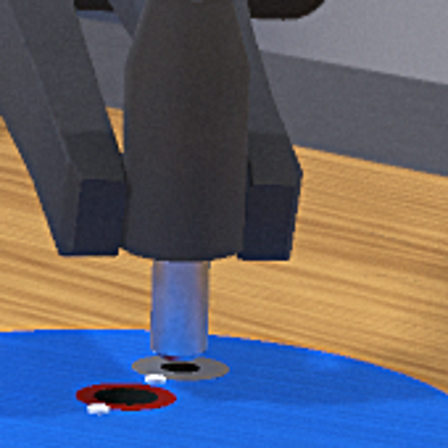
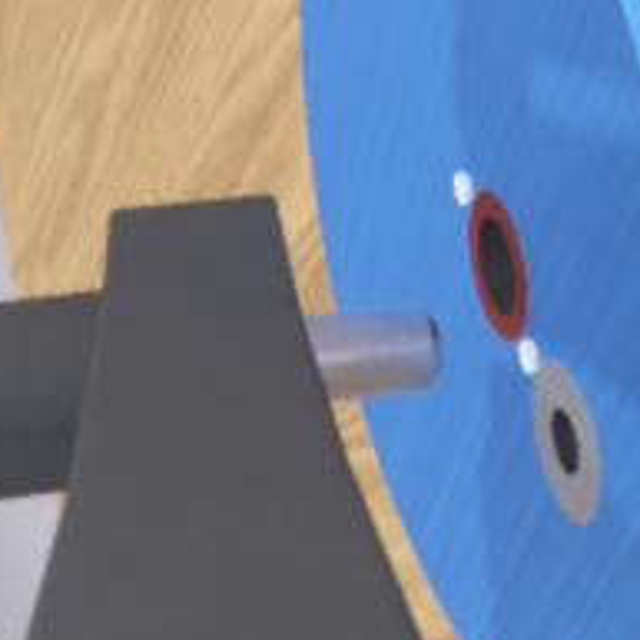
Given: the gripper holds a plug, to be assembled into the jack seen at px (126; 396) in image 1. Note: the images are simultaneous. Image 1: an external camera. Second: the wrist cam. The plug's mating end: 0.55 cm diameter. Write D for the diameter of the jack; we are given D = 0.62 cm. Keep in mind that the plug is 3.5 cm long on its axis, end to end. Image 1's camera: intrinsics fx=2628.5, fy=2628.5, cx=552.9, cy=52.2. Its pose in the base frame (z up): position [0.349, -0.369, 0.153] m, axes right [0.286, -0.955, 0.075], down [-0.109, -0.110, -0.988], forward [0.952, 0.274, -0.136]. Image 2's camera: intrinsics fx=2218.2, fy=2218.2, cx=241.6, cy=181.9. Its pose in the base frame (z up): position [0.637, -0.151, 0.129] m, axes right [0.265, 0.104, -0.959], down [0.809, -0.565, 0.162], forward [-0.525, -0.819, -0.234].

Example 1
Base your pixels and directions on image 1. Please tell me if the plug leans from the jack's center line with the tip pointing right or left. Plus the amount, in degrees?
right, 1°
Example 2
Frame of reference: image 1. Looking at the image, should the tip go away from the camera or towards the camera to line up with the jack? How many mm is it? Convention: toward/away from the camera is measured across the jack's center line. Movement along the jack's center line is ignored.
0 mm
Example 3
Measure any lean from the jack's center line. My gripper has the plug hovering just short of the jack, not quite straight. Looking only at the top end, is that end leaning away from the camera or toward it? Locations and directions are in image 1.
Toward the camera.
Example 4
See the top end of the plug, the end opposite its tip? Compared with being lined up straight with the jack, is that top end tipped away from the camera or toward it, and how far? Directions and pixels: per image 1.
Toward the camera, 3 degrees.
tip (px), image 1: x=178, y=355
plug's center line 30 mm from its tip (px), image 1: x=188, y=49
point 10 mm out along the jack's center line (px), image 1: x=131, y=295
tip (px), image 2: x=433, y=344
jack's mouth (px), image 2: x=497, y=265
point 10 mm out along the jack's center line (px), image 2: x=342, y=294
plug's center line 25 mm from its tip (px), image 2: x=33, y=396
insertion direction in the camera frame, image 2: [0.96, -0.16, 0.23]
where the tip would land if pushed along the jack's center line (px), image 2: x=496, y=332
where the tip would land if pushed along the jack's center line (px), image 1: x=176, y=397
